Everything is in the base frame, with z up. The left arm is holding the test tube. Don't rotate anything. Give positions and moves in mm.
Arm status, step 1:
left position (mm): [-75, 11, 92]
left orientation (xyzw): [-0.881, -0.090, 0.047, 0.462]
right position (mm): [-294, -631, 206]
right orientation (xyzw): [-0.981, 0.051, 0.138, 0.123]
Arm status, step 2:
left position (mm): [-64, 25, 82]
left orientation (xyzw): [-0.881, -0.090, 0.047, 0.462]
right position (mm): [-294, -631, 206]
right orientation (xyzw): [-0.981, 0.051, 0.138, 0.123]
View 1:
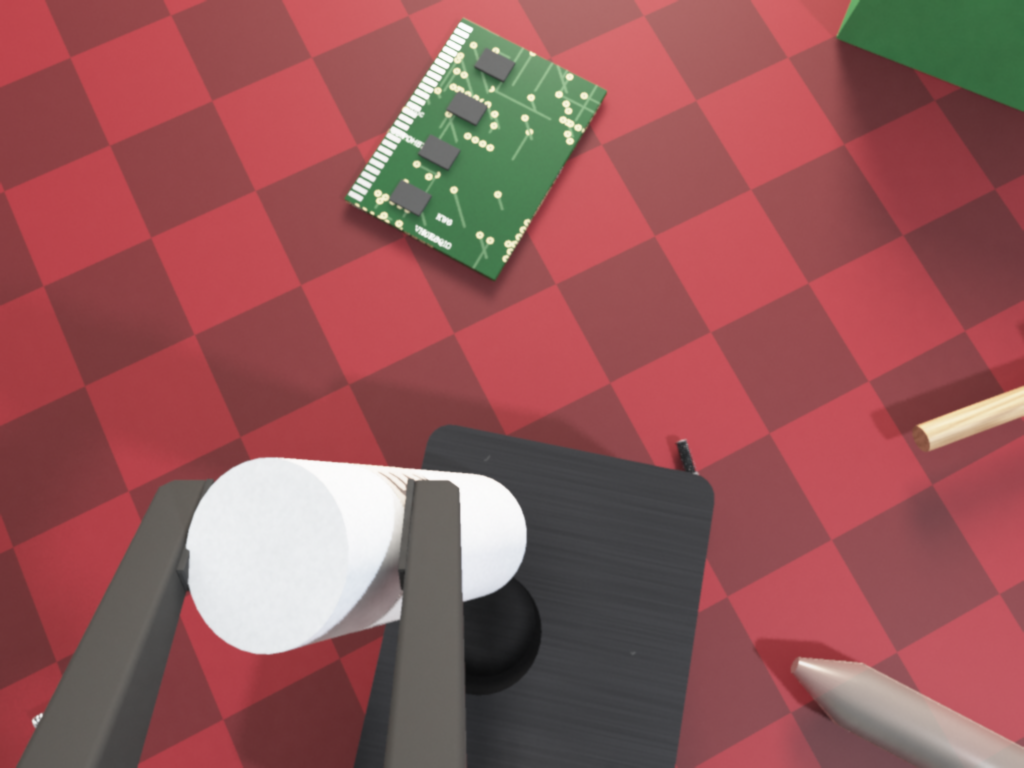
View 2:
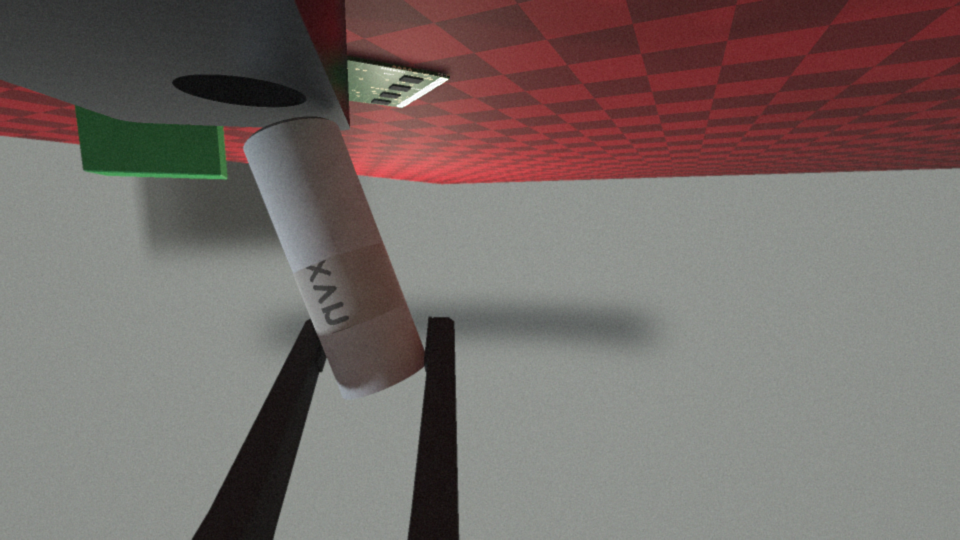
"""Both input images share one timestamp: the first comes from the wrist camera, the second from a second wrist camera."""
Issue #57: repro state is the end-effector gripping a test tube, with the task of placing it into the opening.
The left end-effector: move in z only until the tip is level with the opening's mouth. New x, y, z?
[-64, 25, 77]
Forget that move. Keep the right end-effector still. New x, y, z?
[-294, -631, 206]
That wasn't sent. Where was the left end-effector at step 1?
[-75, 11, 92]
